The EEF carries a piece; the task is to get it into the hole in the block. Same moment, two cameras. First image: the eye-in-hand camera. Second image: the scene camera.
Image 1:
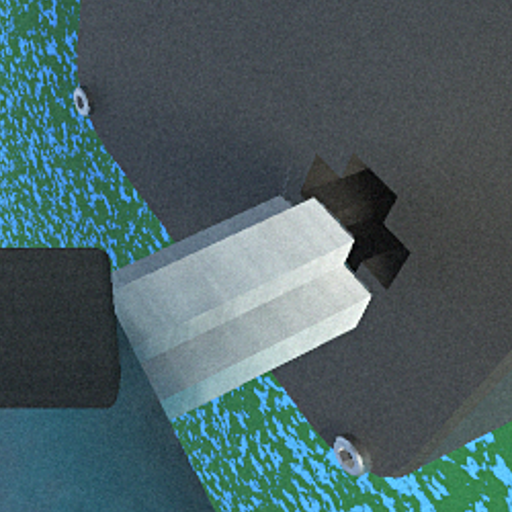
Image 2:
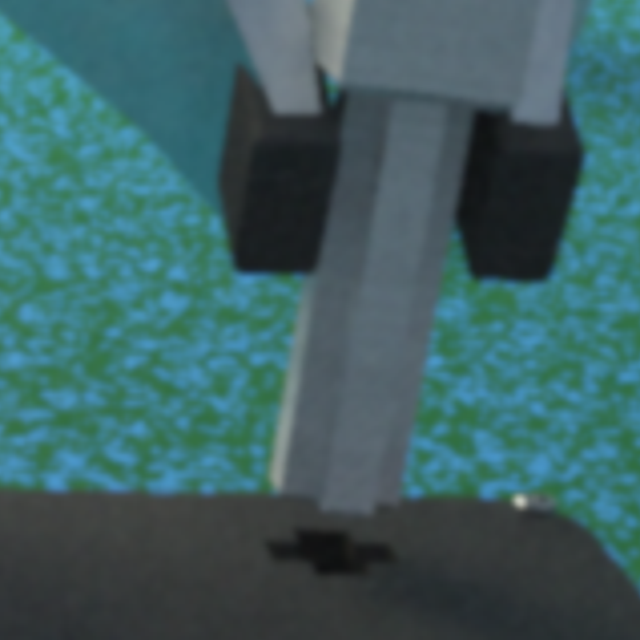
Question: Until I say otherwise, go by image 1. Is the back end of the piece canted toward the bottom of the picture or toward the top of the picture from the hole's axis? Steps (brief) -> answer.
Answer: Tip at [325, 256]
20 mm back along its center line: [145, 342]
If it were straight, that would be at [145, 330]
The difference has a component of 11.7 px toward the bottom of the picture
At about 11.23 px/mm, that's 11.7 / 11.23 = 1.0 mm
Its back end leans asin(1.0 / 20) = 3° that way, so its tip points toward the top of the picture
Final answer: down

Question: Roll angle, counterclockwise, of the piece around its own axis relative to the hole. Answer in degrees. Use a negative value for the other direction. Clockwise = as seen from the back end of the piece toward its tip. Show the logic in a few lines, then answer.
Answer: Across its tip, its midline runs from [288, 214] to [364, 300]
Matched to the hole, that would run from [288, 214] to [364, 300]
So it's rolled about 0°
Final answer: 0

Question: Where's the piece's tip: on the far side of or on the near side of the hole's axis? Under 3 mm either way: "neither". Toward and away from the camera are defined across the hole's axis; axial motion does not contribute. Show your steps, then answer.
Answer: Image 1: tip at [325, 256], hole at [351, 220]
Image 2: tip at [332, 499], hole at [332, 552]
Let g be the gap along the axis, d the offset away from image 1's camera, and s the offset downward in image 1
s ≈ 2.2 mm
In image 1 it looks 3.5 mm out along the axis: 0.81 g + 0.59 d - 0.01 s = 3.5
In image 2 it looks -0.5 mm across the axis (right is positive): 0.97 d + 0.23 s = -0.5
Solving: g = 5.1 mm, d = -1.0 mm
Final answer: neither

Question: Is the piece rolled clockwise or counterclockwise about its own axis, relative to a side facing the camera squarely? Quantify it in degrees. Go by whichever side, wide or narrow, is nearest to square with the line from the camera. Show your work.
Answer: Across its tip, its midline runs from [288, 214] to [364, 300]
Square to the camera, that would run from [296, 204] to [355, 309]
So it's rolled about 24° counterclockwise
Final answer: 24° counterclockwise

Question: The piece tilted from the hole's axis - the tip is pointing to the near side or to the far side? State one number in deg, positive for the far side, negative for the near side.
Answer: -4

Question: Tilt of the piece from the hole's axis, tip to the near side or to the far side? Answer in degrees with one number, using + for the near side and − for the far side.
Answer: 4

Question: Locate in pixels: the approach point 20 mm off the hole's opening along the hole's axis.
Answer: [178, 290]

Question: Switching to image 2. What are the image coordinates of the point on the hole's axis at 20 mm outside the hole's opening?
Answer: [349, 370]

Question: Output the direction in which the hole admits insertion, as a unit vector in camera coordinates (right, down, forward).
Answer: [-0.07, 0.91, 0.40]

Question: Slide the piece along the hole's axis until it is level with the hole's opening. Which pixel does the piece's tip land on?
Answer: [328, 544]

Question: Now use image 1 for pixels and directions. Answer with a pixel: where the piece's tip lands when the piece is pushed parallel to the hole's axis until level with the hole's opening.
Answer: [367, 238]

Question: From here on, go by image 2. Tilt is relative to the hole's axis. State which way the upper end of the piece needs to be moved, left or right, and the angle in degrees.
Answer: Left, 5 degrees

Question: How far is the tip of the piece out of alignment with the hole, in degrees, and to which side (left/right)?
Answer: 5 degrees, left
